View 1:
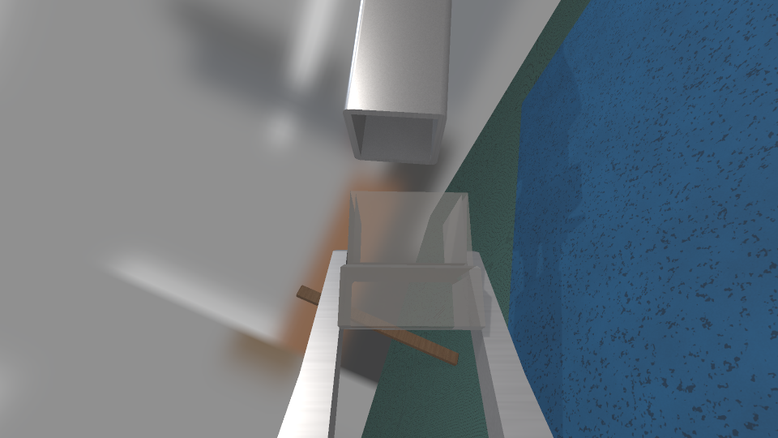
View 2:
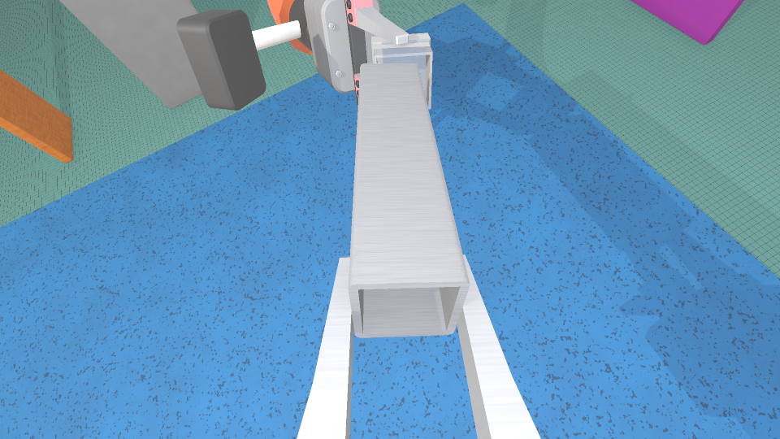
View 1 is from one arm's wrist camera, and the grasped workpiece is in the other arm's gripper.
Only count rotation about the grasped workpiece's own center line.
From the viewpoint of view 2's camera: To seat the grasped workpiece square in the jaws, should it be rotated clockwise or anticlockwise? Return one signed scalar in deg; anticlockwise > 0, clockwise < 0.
0
